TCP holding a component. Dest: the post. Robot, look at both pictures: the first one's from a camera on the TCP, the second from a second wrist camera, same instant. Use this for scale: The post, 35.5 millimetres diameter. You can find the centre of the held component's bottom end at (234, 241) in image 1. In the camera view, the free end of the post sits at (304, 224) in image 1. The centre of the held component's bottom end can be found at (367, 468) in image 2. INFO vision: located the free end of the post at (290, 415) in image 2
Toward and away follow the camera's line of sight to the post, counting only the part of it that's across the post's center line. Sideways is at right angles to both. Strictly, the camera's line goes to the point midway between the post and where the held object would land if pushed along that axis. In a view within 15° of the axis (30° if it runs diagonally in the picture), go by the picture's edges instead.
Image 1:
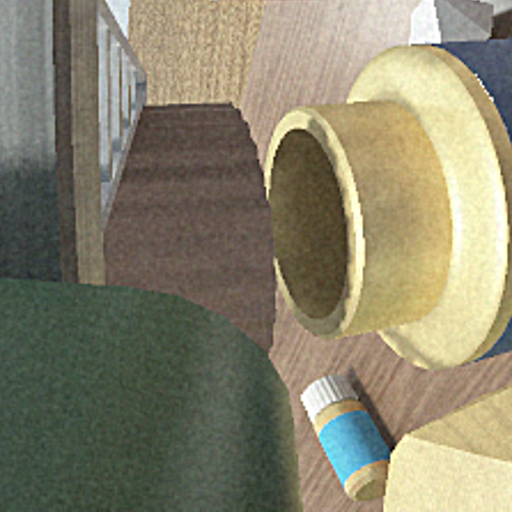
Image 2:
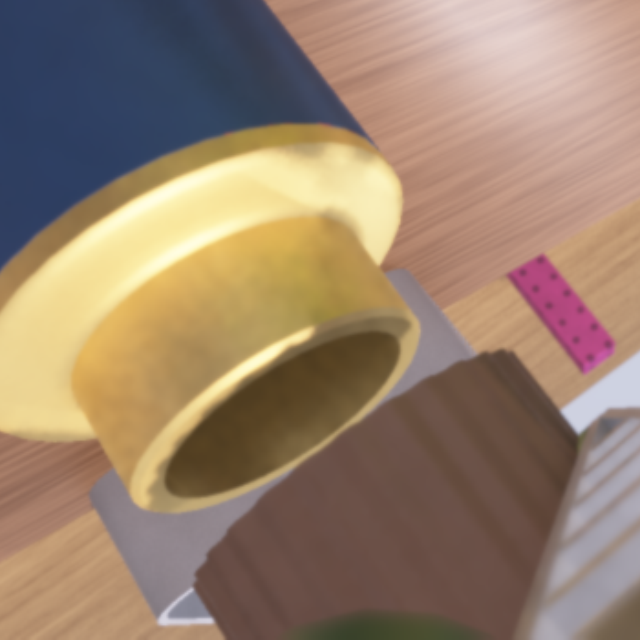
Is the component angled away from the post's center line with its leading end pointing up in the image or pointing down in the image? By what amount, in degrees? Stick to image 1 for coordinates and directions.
Down, 1.5°
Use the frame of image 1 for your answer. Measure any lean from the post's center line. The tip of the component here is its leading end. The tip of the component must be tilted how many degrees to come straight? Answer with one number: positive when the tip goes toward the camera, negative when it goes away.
-3.9°
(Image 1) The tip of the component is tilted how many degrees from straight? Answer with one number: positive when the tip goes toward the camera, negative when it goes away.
+3.9°
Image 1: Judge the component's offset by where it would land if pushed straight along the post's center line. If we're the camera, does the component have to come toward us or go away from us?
toward us
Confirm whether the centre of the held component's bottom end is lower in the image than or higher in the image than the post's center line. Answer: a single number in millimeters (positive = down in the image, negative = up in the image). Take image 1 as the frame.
1.3
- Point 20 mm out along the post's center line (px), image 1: (173, 238)
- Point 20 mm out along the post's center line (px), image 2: (385, 561)
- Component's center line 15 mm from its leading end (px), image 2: (444, 577)
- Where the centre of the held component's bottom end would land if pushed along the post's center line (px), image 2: (323, 401)
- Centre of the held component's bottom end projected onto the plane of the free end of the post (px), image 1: (295, 234)
